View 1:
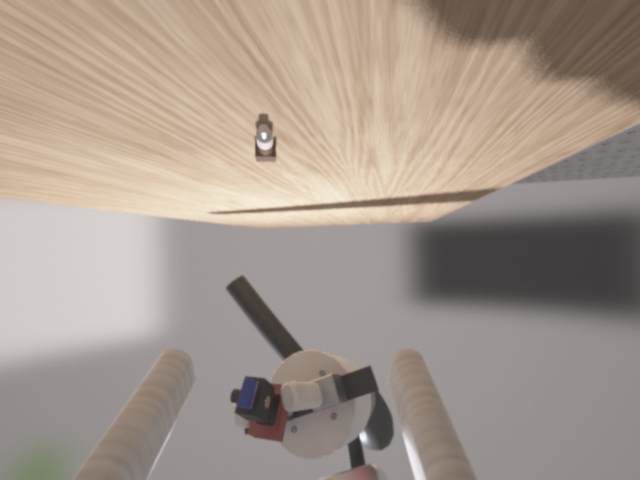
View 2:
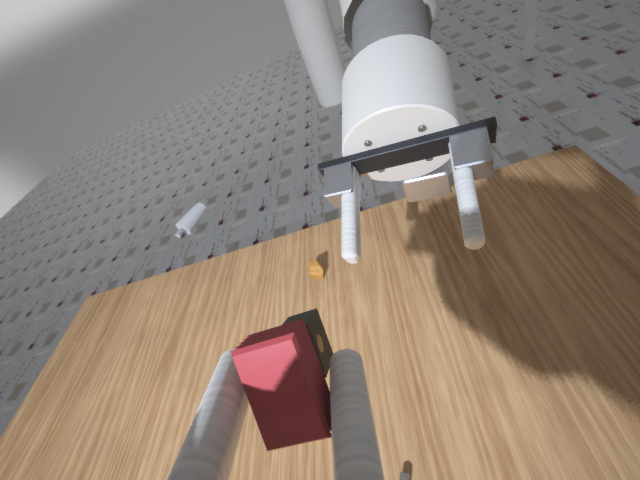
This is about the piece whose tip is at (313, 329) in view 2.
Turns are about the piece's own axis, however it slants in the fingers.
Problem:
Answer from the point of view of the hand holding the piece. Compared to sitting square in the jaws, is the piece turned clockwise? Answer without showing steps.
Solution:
no
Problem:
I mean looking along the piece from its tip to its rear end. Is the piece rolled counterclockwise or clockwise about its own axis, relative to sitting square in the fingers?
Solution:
clockwise
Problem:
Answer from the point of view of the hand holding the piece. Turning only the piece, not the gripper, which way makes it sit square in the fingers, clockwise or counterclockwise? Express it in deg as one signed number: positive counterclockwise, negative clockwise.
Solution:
-20
